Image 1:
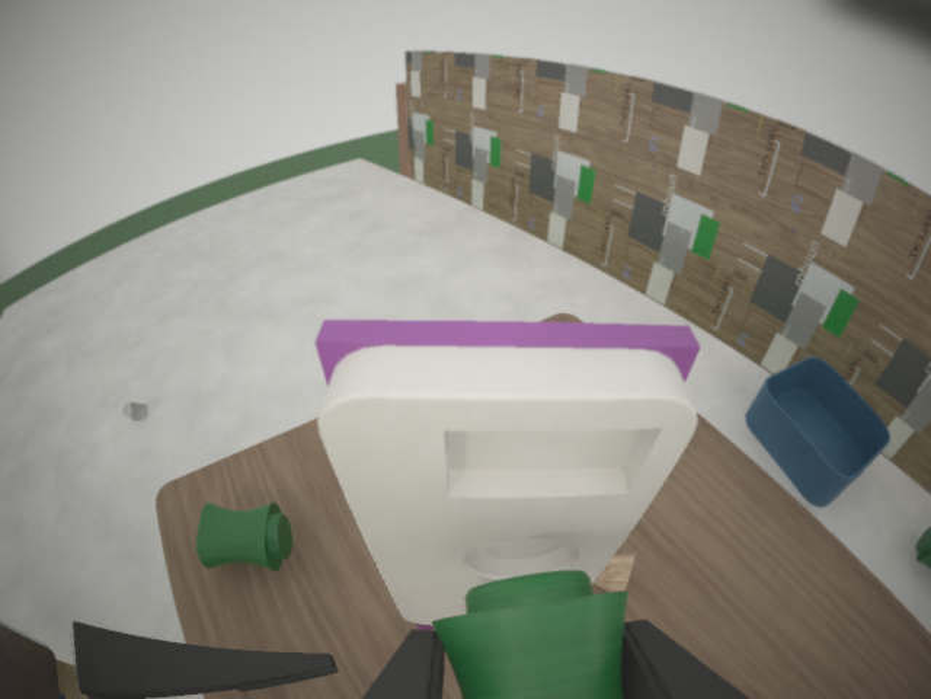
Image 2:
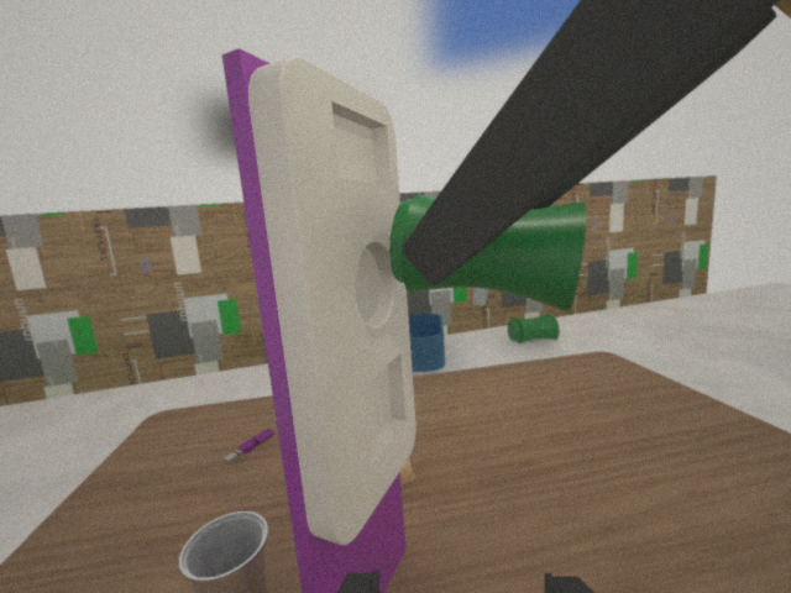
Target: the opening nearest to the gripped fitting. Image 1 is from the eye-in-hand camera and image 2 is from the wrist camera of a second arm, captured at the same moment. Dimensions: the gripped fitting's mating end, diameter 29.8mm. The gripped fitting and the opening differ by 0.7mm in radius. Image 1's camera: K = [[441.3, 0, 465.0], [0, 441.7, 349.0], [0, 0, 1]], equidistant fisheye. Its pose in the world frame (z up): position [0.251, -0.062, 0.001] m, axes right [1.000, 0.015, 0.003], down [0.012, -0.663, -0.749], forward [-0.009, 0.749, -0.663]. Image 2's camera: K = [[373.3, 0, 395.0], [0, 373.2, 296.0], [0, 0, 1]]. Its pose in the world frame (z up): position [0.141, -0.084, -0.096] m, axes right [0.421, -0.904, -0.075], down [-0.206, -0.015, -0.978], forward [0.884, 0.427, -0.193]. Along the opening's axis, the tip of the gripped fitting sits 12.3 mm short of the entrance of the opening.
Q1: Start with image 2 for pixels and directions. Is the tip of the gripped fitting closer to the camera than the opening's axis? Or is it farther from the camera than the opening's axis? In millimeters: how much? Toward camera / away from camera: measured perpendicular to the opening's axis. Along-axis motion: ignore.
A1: Closer, 3 mm
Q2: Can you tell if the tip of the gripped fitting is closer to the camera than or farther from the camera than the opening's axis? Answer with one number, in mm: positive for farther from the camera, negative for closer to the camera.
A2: -3
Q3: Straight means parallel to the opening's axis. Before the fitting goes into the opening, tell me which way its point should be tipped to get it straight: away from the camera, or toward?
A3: Away
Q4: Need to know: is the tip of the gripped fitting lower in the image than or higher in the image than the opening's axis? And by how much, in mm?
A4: Higher, 16 mm
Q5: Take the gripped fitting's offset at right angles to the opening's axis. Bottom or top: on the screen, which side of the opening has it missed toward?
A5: top
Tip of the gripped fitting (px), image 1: (527, 585)
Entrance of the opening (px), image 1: (521, 562)
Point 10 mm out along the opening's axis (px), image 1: (522, 594)
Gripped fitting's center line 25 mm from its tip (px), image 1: (541, 685)
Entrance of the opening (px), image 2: (377, 285)
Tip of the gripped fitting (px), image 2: (402, 241)
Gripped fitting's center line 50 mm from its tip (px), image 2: (551, 253)
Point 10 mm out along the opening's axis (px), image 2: (401, 285)
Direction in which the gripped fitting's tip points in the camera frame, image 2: [-0.95, -0.12, 0.30]
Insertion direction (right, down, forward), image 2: [-0.90, -0.01, 0.43]
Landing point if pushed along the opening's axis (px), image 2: (372, 243)
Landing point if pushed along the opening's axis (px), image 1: (524, 539)
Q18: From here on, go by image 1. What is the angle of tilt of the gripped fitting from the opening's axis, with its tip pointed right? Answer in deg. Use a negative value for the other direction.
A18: -5
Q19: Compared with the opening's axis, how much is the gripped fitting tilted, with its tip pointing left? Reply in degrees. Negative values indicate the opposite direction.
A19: 5
